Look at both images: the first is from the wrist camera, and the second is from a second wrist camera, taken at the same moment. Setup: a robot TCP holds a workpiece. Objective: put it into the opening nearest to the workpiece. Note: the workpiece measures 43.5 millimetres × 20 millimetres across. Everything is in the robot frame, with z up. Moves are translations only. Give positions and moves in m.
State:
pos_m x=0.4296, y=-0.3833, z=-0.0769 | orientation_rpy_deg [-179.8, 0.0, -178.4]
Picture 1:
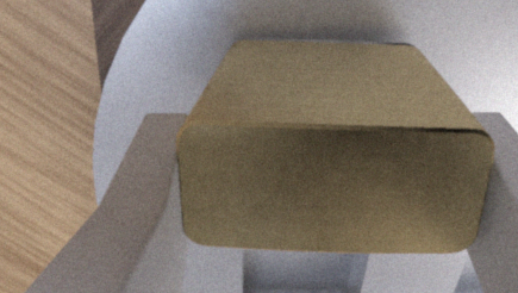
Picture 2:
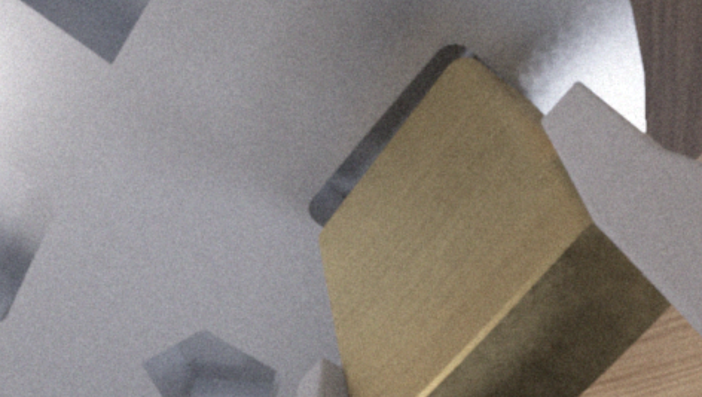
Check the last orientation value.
[-179.8, 0.0, -178.4]
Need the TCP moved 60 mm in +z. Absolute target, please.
x=0.4296, y=-0.3833, z=-0.0169
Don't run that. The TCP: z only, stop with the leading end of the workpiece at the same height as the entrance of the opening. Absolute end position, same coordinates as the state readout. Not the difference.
x=0.4296, y=-0.3833, z=-0.0825
